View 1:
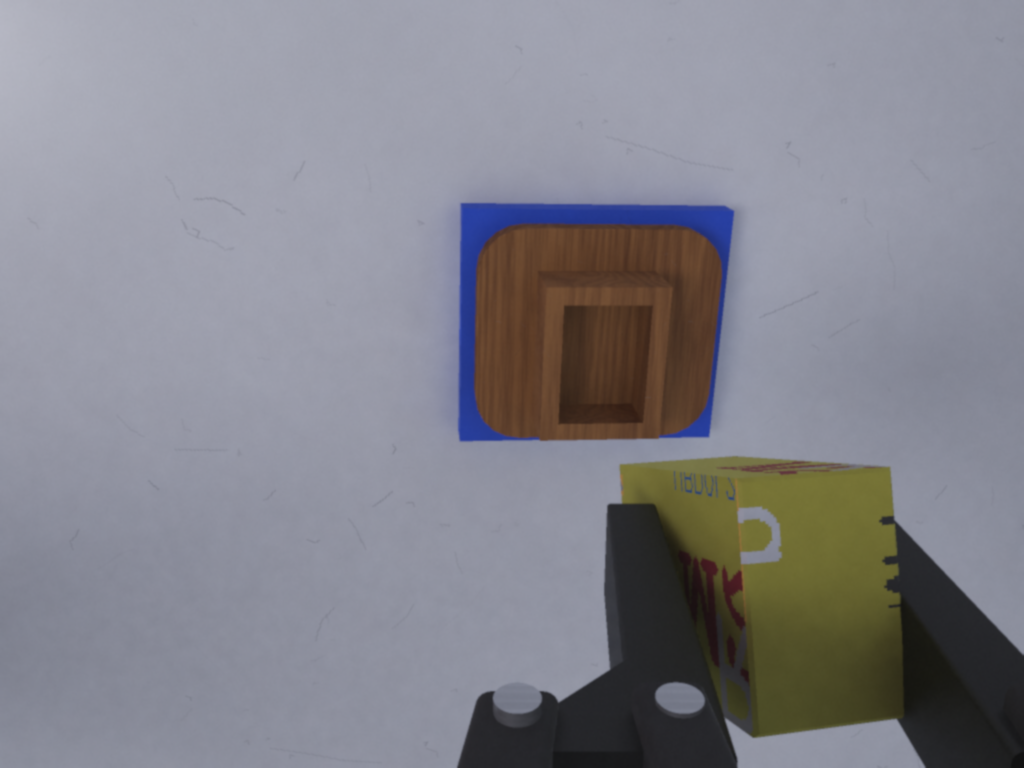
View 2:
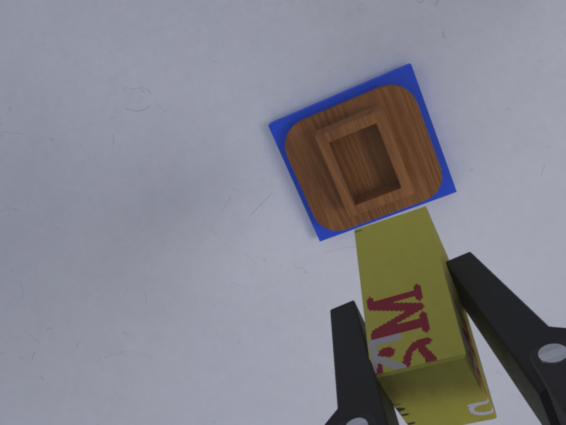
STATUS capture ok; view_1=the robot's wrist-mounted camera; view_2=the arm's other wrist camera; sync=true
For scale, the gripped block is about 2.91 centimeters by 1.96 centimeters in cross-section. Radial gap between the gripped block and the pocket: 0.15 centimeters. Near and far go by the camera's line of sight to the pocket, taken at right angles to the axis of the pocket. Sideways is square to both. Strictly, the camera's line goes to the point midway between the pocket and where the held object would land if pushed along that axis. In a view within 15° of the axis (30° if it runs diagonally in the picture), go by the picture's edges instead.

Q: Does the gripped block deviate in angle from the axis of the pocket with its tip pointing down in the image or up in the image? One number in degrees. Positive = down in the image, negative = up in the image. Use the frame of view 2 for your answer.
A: -23

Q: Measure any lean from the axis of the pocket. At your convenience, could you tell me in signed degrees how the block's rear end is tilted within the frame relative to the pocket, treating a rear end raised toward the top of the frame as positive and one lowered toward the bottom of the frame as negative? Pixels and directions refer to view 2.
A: -23°

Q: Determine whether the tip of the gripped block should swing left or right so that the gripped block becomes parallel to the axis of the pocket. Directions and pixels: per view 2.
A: Right

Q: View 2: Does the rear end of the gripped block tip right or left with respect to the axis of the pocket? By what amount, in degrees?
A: Right, 5 degrees

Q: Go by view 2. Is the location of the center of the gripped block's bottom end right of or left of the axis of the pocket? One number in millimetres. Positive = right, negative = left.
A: 7

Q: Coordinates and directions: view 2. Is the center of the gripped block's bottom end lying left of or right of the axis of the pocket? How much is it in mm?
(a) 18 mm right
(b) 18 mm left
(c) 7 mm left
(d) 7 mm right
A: d

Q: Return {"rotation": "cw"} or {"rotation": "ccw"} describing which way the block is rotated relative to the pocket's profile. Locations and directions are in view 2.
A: {"rotation": "ccw"}

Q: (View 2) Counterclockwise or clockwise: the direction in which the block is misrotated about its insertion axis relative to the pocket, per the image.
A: counterclockwise
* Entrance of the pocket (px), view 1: x=604, y=365
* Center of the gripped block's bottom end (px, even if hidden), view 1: x=682, y=551
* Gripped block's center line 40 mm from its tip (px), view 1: x=809, y=594
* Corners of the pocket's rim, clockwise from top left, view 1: x=564, y=305, x=652, y=305, x=643, y=423, x=558, y=424
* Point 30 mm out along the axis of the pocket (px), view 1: x=631, y=410
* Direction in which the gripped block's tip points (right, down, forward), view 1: [-0.19, 0.06, 0.98]
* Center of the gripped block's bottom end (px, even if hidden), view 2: x=406, y=251
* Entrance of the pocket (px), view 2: x=365, y=165
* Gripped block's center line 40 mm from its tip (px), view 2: x=434, y=383
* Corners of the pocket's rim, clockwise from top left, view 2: x=328, y=142, x=376, y=123, x=401, y=188, x=354, y=205
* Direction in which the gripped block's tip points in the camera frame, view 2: [0.02, -0.67, 0.74]
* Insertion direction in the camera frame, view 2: [0.11, -0.32, 0.94]
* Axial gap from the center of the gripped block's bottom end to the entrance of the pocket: 95 mm
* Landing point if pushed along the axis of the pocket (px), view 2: x=381, y=165
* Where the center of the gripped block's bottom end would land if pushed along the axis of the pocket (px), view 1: x=579, y=355
